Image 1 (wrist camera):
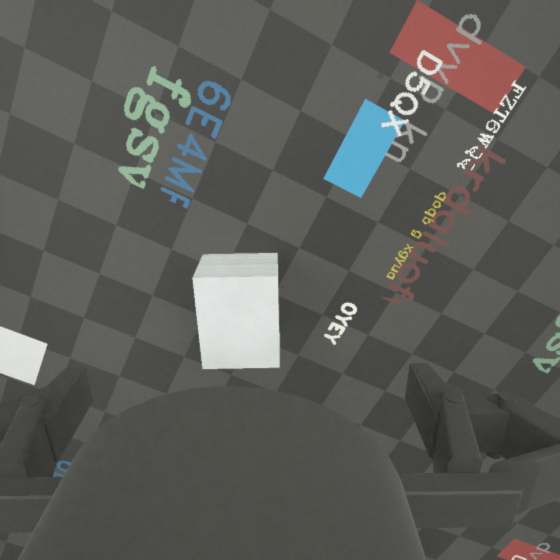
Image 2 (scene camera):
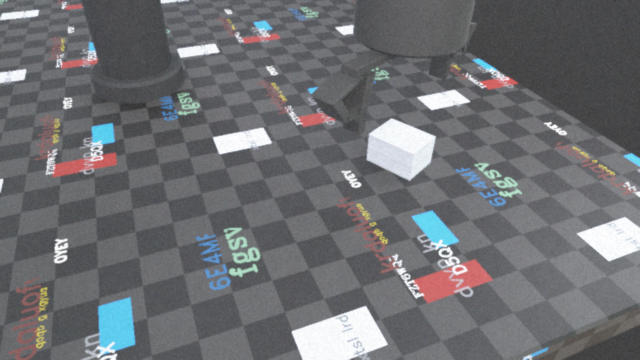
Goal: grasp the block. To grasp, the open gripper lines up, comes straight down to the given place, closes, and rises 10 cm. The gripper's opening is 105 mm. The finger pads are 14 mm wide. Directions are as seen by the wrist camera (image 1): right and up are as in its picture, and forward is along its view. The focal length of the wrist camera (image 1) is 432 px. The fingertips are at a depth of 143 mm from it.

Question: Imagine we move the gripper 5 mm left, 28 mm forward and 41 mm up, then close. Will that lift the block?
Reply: Yes

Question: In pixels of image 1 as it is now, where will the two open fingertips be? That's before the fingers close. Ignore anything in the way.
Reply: (106, 263) and (372, 261)
